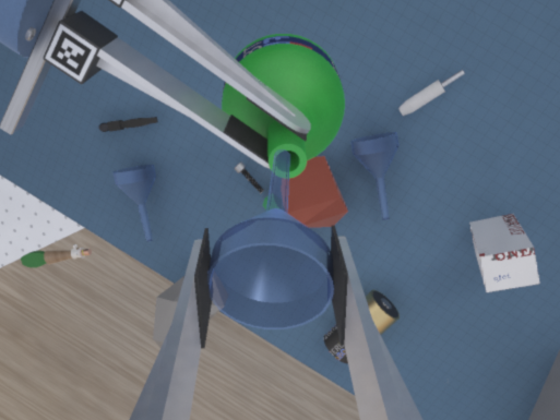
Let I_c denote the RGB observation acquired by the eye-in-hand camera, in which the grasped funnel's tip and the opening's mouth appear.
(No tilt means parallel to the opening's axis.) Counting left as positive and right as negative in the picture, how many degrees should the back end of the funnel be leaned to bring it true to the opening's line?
-5°
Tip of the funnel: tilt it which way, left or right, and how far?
5° to the left
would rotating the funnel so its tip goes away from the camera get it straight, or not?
yes
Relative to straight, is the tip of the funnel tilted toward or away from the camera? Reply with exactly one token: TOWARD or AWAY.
TOWARD
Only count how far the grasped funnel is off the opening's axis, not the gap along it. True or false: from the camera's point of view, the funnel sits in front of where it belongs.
True
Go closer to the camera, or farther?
Farther.
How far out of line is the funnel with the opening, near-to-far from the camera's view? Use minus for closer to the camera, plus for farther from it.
-12.2 mm
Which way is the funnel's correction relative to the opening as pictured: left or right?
Right
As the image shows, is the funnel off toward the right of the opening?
No
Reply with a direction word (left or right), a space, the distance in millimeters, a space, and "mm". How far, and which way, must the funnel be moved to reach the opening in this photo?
right 1.9 mm
